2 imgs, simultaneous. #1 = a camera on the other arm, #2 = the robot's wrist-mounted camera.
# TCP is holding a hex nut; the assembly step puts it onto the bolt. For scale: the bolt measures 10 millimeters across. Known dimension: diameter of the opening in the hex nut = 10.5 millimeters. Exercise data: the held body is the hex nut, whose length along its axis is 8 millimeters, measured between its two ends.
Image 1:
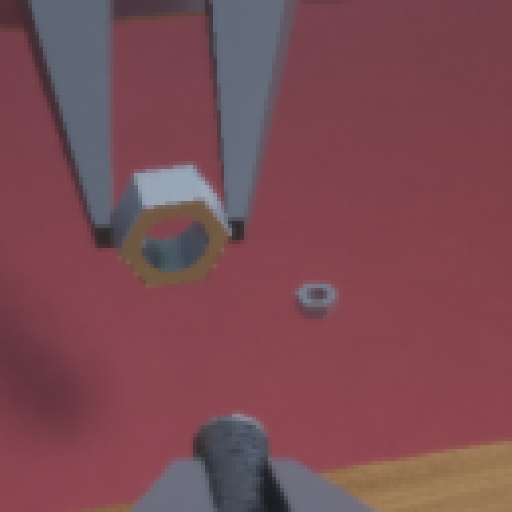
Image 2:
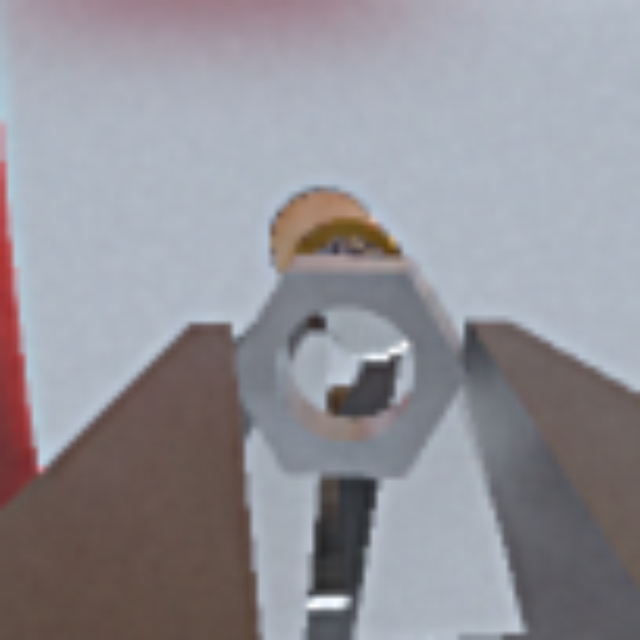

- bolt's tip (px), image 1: [230, 441]
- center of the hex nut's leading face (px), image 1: [175, 244]
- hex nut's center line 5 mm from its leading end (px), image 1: [169, 225]
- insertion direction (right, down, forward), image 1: [0.00, 0.72, -0.69]
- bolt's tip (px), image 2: [372, 314]
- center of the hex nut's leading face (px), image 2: [353, 354]
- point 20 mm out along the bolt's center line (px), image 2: [393, 345]
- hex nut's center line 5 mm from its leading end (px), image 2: [348, 366]
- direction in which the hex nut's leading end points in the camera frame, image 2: [0.13, -0.21, 0.97]
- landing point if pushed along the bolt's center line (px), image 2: [311, 278]
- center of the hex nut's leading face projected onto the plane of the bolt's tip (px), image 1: [182, 464]

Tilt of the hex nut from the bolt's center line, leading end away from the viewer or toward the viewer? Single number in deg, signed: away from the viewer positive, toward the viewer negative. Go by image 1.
1

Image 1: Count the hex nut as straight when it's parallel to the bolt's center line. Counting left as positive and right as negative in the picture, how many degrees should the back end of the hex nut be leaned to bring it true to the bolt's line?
-9°

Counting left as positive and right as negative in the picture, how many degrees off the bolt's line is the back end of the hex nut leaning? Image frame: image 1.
9°

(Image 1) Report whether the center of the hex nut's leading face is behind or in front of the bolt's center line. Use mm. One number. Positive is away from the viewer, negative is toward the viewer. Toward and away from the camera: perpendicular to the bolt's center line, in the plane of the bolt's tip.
3.7

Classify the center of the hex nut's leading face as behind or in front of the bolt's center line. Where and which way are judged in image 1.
behind
